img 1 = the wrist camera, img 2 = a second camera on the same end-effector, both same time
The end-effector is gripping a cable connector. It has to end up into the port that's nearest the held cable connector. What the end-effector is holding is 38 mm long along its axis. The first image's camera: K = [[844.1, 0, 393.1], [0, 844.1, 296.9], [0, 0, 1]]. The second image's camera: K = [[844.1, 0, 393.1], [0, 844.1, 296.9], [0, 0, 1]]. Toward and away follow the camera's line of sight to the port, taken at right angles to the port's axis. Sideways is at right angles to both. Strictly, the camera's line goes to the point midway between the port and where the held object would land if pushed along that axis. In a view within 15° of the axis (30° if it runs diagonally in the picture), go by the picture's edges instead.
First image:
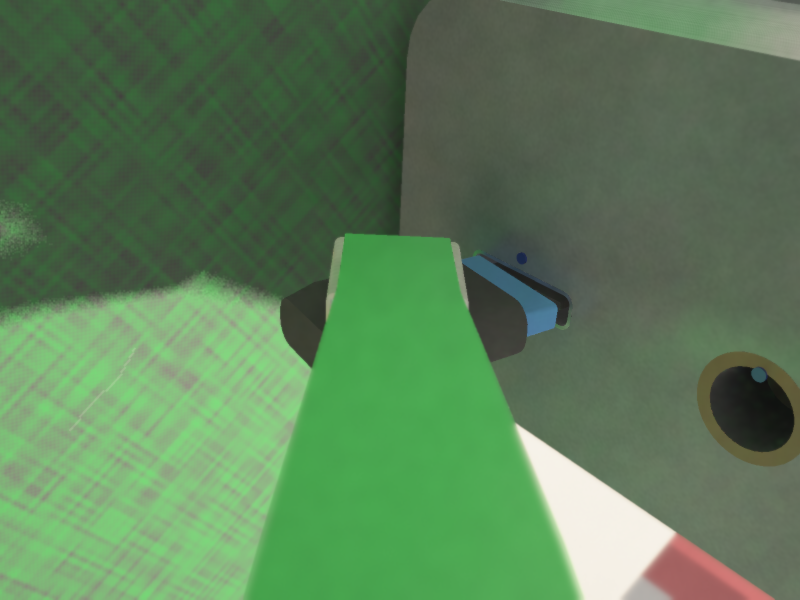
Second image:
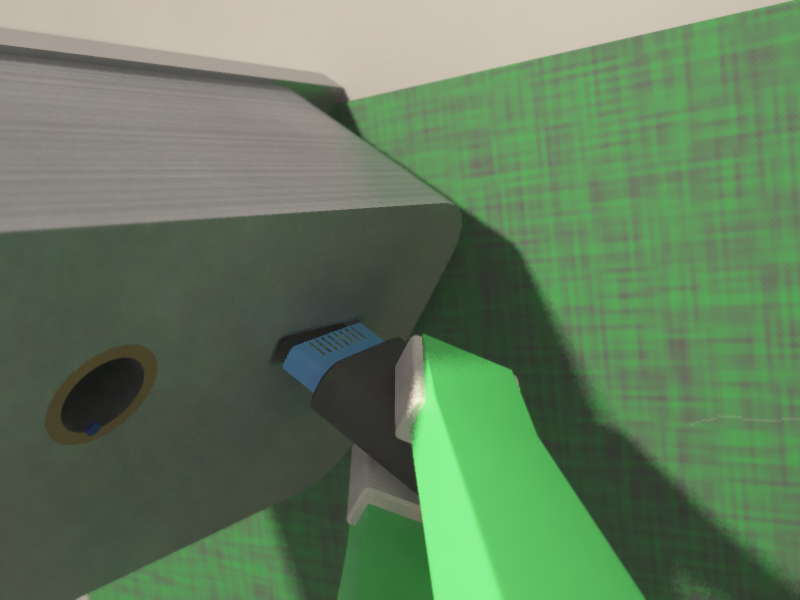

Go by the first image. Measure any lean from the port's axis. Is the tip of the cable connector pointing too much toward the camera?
Yes
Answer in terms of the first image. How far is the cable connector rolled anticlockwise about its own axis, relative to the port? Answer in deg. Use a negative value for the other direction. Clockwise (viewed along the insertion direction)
-1
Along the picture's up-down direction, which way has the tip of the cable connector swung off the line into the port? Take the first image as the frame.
Downward
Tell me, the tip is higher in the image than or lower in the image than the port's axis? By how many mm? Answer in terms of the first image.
0 mm
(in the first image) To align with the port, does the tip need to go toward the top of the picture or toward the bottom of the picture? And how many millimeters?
0 mm
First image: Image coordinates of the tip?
(514, 290)
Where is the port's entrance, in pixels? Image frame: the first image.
(519, 288)
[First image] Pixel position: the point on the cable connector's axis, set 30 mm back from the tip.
(358, 333)
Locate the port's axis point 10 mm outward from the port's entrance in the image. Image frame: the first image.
(475, 303)
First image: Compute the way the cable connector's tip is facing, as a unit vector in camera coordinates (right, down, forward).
[0.84, -0.22, 0.49]
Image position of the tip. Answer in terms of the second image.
(322, 343)
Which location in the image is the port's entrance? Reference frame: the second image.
(318, 339)
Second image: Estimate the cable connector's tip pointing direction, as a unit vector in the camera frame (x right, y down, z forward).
[-0.77, -0.55, 0.33]
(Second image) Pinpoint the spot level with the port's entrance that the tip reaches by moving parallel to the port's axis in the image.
(318, 339)
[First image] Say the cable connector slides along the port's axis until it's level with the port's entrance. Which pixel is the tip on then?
(519, 288)
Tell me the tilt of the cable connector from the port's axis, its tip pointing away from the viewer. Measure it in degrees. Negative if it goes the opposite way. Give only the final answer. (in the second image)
-5
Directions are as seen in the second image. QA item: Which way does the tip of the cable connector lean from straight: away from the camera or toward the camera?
The tip leans 5° toward the camera.
